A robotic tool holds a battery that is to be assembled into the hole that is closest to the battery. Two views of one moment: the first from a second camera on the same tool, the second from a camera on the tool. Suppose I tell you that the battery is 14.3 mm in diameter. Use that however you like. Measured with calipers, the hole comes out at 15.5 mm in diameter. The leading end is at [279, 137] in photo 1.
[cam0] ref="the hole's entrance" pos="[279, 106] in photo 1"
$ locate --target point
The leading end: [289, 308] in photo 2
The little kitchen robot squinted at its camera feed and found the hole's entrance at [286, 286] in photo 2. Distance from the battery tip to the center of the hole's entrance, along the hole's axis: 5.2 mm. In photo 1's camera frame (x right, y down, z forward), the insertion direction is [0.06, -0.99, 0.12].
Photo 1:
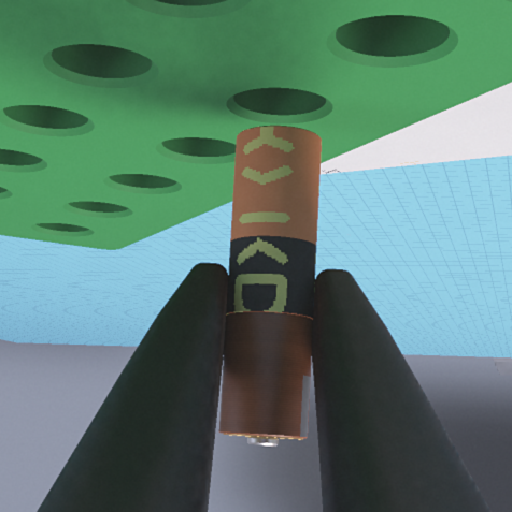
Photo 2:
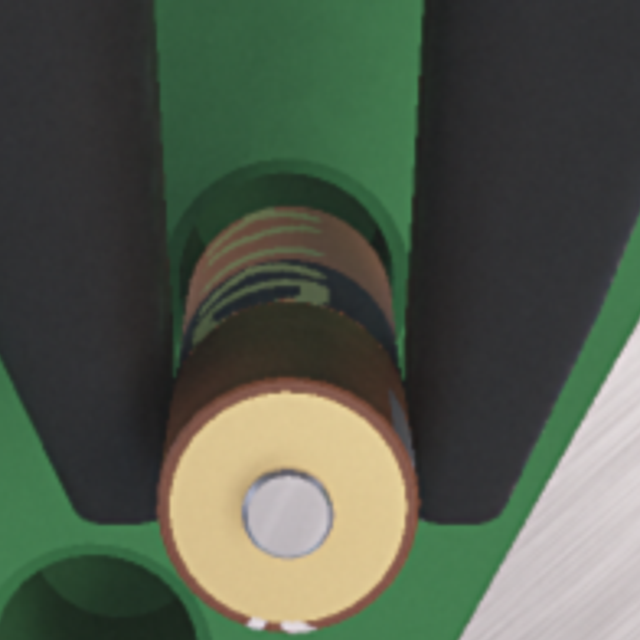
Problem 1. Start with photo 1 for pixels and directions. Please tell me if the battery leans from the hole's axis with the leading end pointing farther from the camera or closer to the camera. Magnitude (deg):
Farther, 0.3 degrees
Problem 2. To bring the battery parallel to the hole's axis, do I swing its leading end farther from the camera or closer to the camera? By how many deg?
Closer, 0.3 degrees
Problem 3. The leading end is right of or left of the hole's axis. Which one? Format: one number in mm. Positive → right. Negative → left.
0
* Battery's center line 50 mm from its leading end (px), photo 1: [263, 437]
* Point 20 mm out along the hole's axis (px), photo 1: [273, 223]
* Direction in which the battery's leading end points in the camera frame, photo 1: [0.06, -0.99, 0.12]
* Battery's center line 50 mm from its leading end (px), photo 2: [288, 509]
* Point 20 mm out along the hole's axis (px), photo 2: [286, 352]
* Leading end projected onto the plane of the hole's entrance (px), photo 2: [289, 292]
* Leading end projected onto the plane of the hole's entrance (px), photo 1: [280, 107]
